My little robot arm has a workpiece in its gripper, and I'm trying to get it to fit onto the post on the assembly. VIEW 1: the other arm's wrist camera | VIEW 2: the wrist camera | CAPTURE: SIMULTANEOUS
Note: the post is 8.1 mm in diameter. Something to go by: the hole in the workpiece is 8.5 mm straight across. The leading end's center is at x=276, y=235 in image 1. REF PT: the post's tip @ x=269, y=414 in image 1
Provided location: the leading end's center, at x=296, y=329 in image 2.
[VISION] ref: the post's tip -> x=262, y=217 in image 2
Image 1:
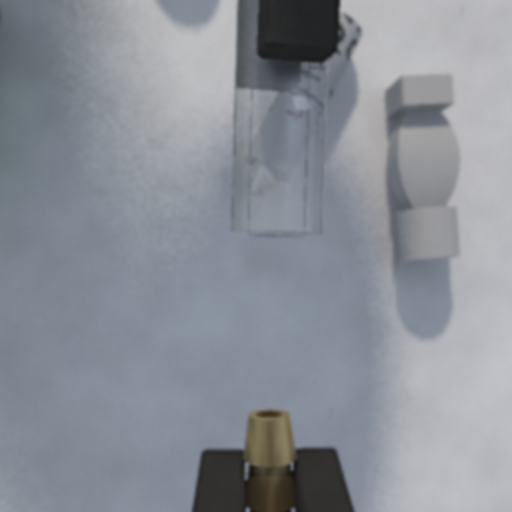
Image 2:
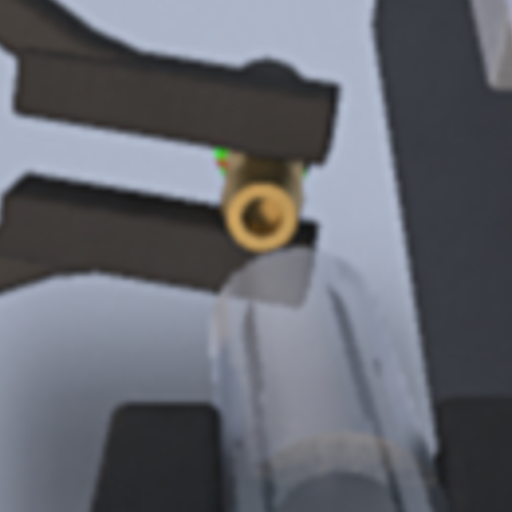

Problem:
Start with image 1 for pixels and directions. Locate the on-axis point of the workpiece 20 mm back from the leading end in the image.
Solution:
x=280, y=98
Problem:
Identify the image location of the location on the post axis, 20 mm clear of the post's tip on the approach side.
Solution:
x=267, y=280
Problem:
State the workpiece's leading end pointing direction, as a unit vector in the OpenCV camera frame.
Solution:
[-0.03, 1.00, 0.07]
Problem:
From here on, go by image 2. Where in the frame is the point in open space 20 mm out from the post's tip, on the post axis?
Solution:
x=259, y=281
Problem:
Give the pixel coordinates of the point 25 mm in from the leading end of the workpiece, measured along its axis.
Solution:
x=326, y=475
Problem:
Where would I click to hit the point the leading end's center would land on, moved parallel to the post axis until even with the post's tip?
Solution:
x=293, y=237
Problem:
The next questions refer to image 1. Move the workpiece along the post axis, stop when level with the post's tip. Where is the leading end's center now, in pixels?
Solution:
x=278, y=408
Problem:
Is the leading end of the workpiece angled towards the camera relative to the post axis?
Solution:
Yes
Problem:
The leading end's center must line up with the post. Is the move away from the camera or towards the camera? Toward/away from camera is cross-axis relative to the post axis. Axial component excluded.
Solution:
Towards
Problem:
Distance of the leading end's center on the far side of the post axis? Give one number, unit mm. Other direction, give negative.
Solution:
3.2
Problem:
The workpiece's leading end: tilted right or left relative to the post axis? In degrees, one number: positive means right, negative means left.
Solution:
-2.5
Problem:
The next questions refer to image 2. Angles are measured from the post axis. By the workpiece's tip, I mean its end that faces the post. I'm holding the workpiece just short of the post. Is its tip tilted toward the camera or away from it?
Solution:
Toward the camera.
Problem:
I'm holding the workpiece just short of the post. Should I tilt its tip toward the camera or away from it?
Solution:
Away from the camera.
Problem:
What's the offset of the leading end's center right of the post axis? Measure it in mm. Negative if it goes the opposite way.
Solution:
2.9
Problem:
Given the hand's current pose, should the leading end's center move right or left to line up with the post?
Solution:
Left
